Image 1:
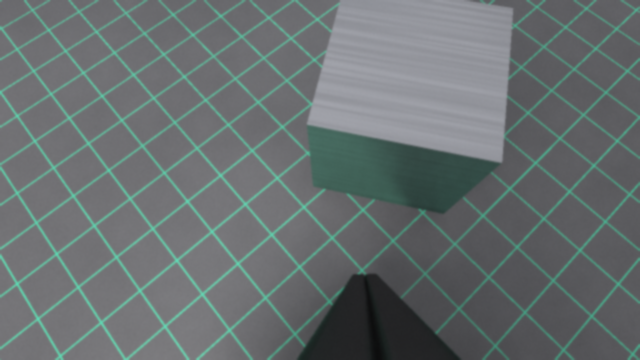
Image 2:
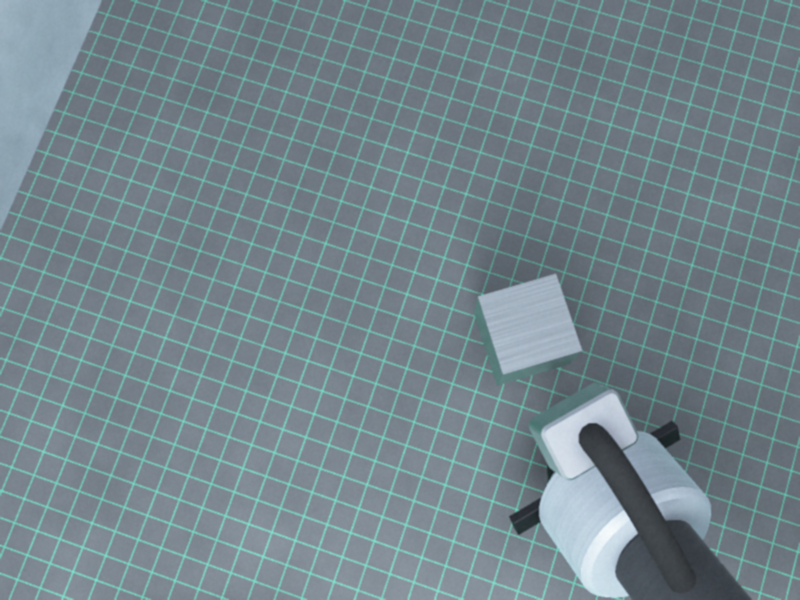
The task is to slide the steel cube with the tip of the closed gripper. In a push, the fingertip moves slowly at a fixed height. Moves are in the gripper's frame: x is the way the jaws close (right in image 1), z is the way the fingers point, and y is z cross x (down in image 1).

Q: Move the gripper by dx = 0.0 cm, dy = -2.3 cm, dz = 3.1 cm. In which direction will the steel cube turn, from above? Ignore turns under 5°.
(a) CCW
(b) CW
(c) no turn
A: b
